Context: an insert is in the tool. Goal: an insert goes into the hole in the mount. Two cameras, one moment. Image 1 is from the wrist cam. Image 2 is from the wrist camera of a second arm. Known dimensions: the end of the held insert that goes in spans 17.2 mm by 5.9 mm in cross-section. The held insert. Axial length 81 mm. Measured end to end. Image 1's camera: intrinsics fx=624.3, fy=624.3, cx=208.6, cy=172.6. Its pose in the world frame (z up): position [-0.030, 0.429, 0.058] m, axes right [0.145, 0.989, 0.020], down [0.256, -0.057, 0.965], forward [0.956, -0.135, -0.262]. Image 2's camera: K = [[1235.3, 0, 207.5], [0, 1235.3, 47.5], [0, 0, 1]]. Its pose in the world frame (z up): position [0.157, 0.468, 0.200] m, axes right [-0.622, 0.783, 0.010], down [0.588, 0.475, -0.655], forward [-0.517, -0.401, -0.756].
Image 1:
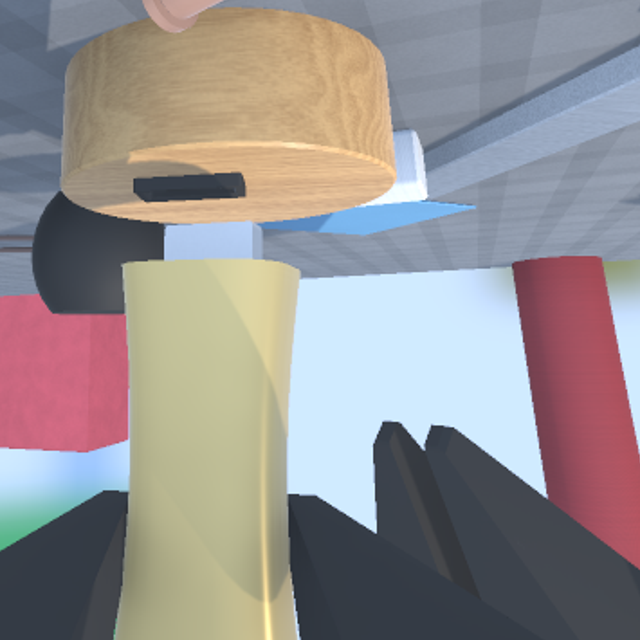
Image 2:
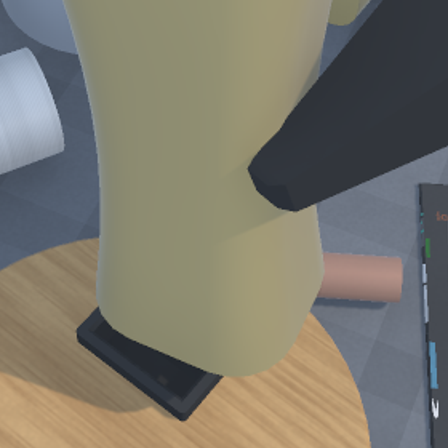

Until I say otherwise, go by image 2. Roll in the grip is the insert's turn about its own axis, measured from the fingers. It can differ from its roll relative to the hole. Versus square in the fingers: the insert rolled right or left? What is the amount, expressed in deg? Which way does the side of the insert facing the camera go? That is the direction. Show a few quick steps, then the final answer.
Across its tip, its midline runs from (162, 284) to (261, 325)
Square in the fingers, that would run from (174, 270) to (250, 340)
So it's rolled about 21° right
Answer: Right, 21 degrees

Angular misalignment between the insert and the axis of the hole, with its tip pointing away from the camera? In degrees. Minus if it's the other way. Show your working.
Tip at (211, 304)
50 mm back along its center line: (204, 86)
If it were straight, that would be at (216, 94)
The difference has a component of 8.1 px away from the camera
At about 6.58 px/mm, that's 8.1 / 6.58 = 1.2 mm
Its rear end leans asin(1.2 / 50) = 1° that way, so its tip points towards the camera
Answer: -1

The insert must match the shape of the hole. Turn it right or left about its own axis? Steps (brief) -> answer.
Across its tip, its midline runs from (162, 284) to (261, 325)
Matched to the hole, that would run from (169, 275) to (255, 335)
So it's rolled about 13° right
Answer: Left

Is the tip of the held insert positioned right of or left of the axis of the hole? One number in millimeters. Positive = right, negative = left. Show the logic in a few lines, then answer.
Tip at (211, 304), hole at (149, 347)
Gap along the axis ≈ 8.1 mm
Pushed straight in, it lands at (210, 331)
Its miss has a component of 61.3 px right
Scale that way ≈ 6.54 px/mm
Offset = 61.3 / 6.54 = 9.4 mm
Answer: +9.4

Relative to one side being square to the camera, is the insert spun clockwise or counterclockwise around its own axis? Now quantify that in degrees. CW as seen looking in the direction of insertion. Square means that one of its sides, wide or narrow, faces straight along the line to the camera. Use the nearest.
Clockwise, 27 degrees

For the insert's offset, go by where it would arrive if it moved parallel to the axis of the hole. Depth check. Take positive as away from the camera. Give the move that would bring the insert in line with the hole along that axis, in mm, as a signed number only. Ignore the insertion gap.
-2.5

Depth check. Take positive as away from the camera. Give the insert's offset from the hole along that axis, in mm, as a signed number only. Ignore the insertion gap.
+2.5

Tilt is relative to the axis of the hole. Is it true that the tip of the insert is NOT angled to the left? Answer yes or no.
yes

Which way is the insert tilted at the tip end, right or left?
Right
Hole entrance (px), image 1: (191, 194)
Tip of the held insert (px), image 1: (213, 225)
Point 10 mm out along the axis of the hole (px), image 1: (191, 243)
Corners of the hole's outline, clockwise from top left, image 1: (145, 193), (232, 188), (235, 195), (152, 200)
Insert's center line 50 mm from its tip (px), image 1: (208, 523)
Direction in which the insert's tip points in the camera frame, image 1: [0.02, -0.97, 0.26]
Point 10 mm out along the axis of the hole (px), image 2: (148, 315)
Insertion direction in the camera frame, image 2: [-0.01, 0.65, 0.76]
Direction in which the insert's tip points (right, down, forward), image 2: [0.02, 0.67, 0.74]
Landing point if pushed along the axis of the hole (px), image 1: (212, 183)
